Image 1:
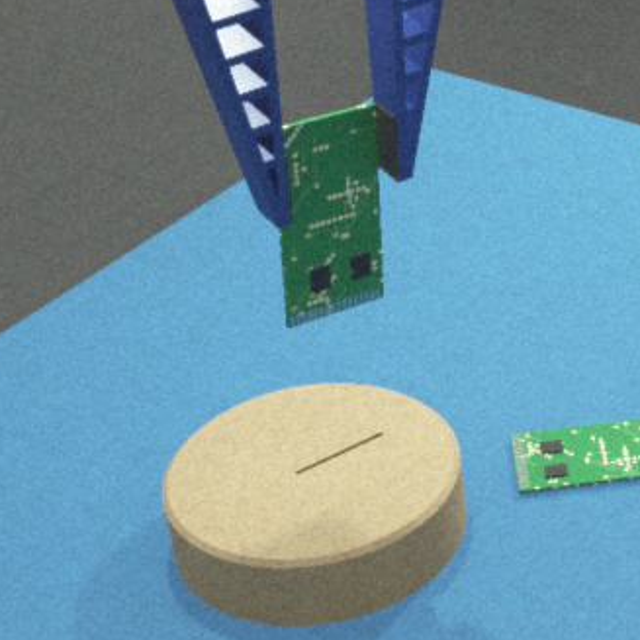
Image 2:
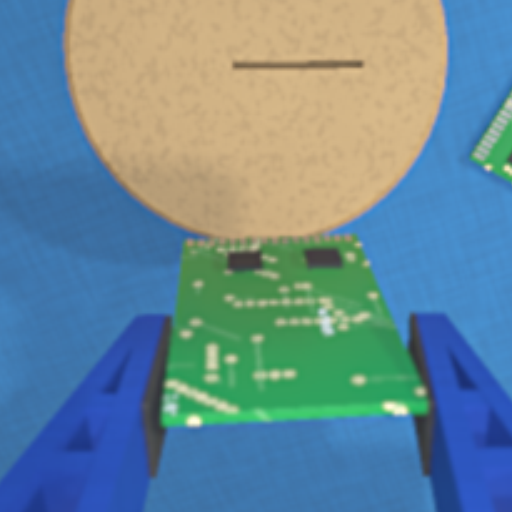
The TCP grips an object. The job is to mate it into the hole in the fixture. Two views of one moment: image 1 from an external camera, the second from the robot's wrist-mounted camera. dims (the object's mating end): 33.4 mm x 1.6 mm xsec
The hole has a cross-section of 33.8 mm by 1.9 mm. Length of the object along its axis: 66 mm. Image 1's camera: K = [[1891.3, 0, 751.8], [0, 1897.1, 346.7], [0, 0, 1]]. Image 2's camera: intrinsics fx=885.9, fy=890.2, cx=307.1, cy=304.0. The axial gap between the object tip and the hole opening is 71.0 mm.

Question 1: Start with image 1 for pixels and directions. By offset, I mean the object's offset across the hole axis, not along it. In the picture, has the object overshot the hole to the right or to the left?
It has overshot to the right.
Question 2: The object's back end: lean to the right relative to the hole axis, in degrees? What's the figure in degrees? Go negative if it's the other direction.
4.4
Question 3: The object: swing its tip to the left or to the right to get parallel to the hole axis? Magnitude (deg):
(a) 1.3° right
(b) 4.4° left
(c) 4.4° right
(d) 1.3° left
c
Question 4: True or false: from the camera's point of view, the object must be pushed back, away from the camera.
True
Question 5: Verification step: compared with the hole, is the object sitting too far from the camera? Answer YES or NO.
NO
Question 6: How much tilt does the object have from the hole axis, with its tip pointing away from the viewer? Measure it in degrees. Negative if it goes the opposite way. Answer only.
-2.2
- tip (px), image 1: (335, 311)
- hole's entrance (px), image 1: (340, 453)
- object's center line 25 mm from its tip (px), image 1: (331, 240)
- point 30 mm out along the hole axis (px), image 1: (329, 381)
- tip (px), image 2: (270, 240)
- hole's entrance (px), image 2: (297, 64)
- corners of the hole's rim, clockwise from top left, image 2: (231, 61), (363, 60), (363, 68), (232, 69)
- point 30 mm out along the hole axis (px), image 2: (296, 84)
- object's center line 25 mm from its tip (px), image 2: (278, 289)
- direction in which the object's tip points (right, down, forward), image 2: [-0.09, -0.39, 0.91]
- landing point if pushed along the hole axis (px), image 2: (280, 152)
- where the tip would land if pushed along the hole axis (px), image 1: (362, 490)
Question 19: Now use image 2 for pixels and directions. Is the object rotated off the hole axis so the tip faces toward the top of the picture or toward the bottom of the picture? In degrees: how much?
0.0°
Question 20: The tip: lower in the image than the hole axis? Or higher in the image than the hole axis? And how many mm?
lower, 22.7 mm
